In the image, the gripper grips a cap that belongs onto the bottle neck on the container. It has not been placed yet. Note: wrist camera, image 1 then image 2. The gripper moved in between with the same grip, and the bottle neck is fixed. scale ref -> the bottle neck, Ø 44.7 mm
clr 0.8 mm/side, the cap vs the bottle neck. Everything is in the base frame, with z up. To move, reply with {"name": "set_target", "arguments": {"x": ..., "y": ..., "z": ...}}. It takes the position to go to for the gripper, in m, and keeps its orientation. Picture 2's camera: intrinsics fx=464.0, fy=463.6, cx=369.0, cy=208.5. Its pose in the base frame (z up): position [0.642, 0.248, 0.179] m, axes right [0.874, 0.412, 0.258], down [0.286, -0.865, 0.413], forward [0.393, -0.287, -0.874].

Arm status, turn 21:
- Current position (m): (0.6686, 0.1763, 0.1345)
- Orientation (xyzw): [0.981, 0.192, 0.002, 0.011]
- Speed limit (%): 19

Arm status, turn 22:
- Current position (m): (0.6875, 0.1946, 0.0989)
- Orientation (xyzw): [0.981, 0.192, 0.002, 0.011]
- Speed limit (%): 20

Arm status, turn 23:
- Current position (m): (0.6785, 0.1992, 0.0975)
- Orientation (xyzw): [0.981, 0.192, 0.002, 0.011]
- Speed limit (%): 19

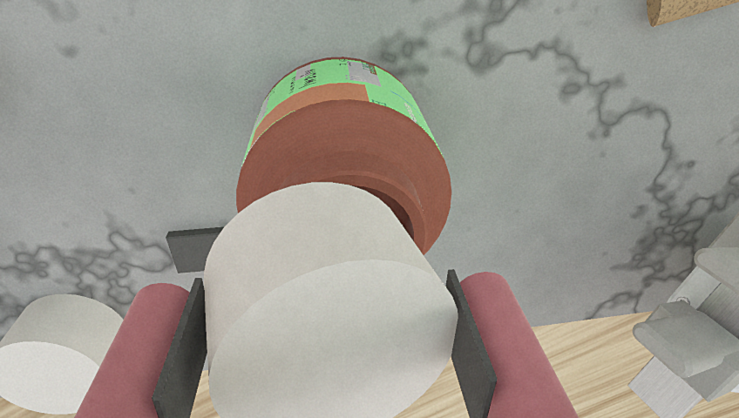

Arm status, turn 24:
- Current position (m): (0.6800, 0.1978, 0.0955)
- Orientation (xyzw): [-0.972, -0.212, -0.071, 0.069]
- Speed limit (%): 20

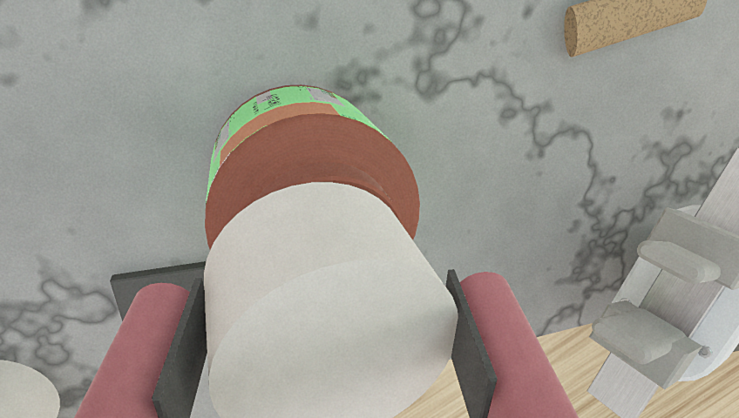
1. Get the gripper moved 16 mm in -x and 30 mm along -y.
{"name": "set_target", "arguments": {"x": 0.6640, "y": 0.1678, "z": 0.0955}}
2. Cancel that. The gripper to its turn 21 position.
{"name": "set_target", "arguments": {"x": 0.6686, "y": 0.1763, "z": 0.1345}}
